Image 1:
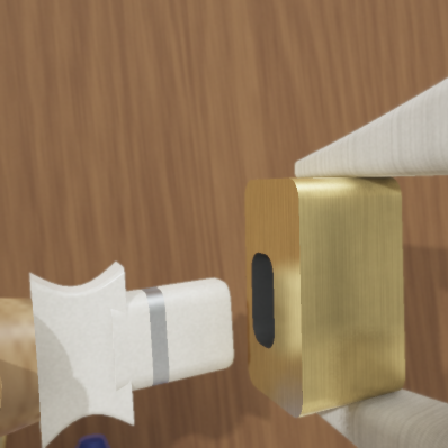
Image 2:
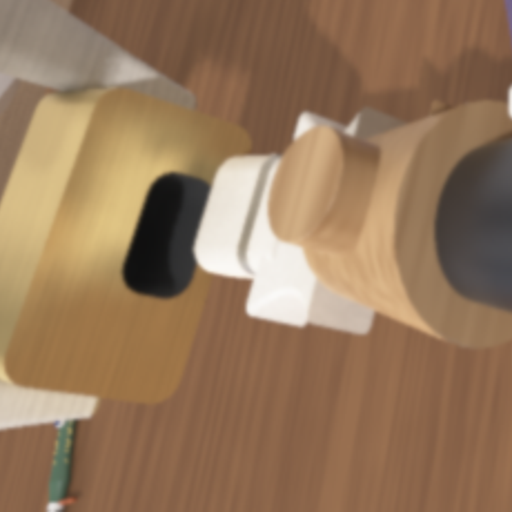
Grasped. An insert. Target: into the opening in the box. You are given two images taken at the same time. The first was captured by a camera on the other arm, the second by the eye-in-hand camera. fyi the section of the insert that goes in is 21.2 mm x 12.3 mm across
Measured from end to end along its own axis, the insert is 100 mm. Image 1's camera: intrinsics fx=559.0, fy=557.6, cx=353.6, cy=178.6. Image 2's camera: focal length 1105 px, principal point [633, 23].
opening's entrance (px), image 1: [262, 299]
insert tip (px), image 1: [224, 321]
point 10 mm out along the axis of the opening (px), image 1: [222, 305]
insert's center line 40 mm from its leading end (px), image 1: [37, 358]
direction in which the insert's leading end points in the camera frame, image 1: [0.85, -0.06, 0.52]
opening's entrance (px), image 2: [170, 235]
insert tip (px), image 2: [234, 216]
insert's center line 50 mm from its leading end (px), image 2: [402, 220]
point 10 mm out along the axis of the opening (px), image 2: [196, 238]
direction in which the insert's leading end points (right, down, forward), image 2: [-0.76, 0.10, 0.65]
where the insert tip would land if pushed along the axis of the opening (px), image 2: [215, 214]
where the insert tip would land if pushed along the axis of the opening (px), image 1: [251, 317]

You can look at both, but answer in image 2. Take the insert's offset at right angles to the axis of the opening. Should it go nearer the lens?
Yes

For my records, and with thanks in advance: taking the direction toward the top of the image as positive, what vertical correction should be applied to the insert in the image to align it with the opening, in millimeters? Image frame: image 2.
-4.8 mm

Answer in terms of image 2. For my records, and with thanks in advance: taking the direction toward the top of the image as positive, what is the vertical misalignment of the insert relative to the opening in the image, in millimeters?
+4.8 mm

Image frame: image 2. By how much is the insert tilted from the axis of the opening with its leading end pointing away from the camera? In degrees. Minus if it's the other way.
-1

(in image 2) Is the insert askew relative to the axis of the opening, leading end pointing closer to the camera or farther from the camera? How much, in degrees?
closer, 1°

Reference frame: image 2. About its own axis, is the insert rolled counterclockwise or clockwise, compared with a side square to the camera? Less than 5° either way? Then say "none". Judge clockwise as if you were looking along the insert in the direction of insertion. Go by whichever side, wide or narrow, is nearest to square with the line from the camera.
clockwise

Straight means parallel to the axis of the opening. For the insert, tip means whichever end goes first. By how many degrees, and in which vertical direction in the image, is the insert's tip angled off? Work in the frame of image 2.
3° down
